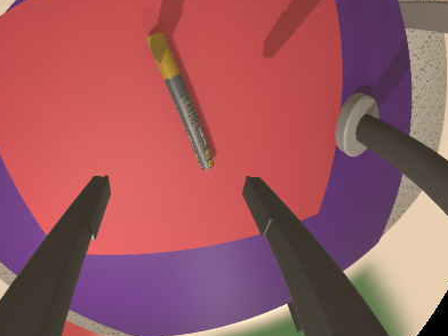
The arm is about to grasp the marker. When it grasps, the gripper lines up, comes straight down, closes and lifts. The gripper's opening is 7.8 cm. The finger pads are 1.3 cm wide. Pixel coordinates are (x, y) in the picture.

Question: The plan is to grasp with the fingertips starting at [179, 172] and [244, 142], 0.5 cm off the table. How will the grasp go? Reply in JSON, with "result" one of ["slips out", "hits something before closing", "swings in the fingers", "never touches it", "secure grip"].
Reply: {"result": "secure grip"}
